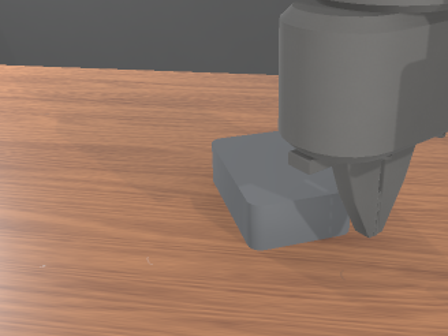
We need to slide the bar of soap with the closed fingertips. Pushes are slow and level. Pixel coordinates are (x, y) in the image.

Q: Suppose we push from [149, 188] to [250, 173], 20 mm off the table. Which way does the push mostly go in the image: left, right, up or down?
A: right

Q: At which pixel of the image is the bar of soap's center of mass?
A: [275, 182]

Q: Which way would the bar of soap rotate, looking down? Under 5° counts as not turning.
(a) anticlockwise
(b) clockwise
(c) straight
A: c
